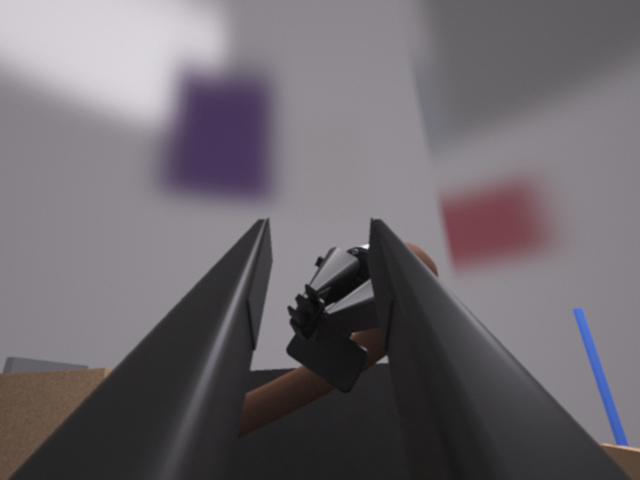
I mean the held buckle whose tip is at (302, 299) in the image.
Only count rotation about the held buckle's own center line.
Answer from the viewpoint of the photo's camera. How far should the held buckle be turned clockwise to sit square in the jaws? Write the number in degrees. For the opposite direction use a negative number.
-4
